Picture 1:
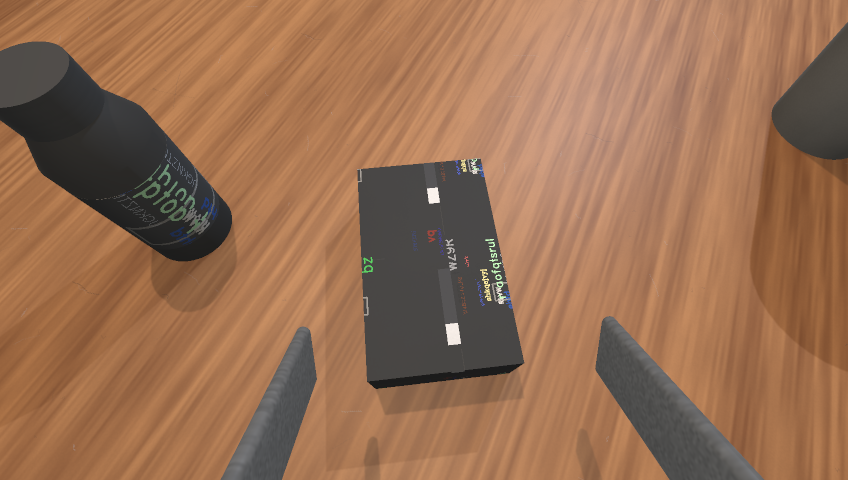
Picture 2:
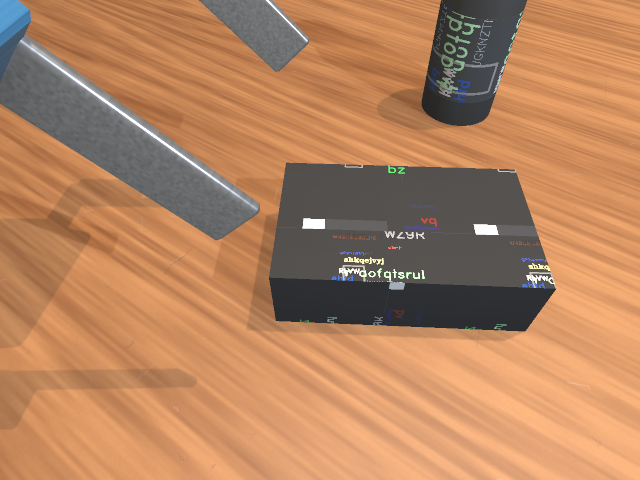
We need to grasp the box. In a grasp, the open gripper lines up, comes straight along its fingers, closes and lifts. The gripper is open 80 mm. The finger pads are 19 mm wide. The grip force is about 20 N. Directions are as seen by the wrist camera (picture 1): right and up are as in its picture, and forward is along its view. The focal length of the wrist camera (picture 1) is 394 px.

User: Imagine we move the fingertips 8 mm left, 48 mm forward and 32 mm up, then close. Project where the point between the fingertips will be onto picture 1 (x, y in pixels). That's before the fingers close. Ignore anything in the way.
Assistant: (426, 237)

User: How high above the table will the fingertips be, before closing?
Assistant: 42 mm

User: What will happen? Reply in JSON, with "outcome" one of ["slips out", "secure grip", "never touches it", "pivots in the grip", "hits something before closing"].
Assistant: {"outcome": "never touches it"}

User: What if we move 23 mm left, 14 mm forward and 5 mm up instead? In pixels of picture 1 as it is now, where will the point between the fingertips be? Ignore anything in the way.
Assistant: (381, 321)

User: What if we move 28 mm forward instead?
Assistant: (450, 327)

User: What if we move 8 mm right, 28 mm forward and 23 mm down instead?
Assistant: (473, 391)

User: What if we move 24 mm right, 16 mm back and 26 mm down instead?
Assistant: (562, 475)

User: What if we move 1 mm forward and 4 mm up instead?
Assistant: (456, 332)

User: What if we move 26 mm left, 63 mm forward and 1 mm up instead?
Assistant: (385, 307)

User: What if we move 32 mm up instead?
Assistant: (456, 235)

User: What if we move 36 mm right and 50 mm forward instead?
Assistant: (535, 315)
